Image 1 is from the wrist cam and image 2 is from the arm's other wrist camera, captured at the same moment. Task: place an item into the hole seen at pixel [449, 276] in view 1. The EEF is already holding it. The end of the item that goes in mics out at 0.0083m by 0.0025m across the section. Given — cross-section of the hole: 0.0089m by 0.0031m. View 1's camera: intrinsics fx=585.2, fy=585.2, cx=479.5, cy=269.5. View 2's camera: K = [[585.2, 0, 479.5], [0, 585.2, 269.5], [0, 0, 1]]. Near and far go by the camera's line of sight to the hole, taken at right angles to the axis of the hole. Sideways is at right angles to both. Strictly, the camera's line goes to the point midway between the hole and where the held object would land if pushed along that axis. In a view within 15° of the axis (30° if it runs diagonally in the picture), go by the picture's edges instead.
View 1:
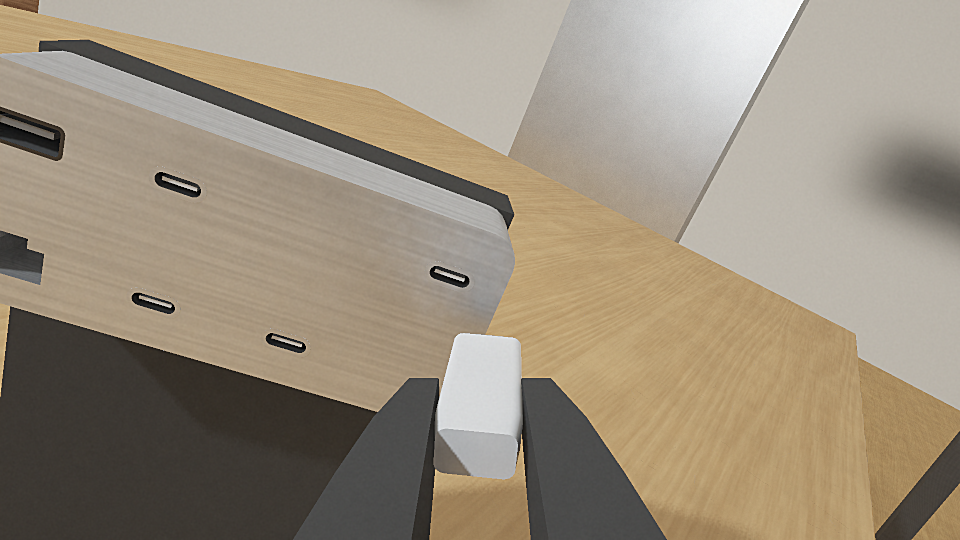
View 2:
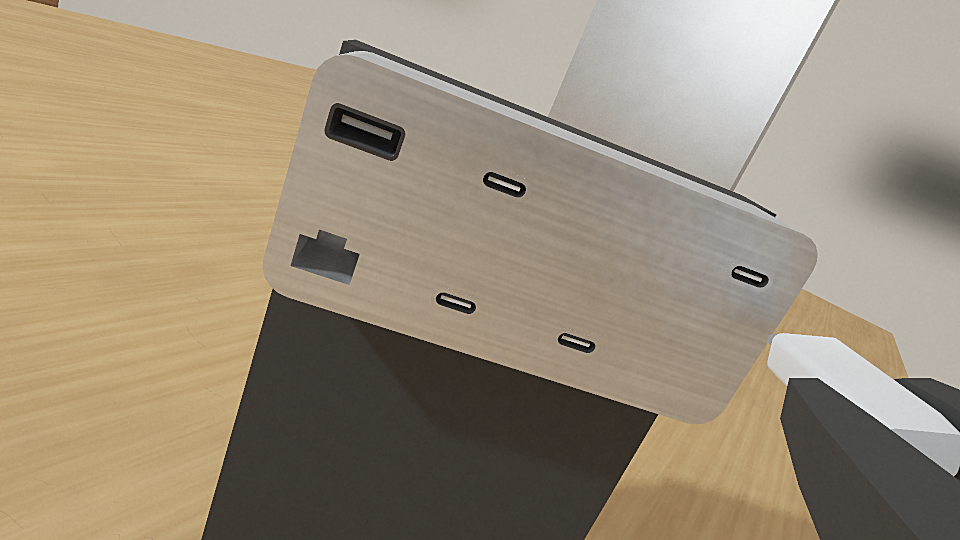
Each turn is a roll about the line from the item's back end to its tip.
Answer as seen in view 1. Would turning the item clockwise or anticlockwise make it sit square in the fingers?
anticlockwise
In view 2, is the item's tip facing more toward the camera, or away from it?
away
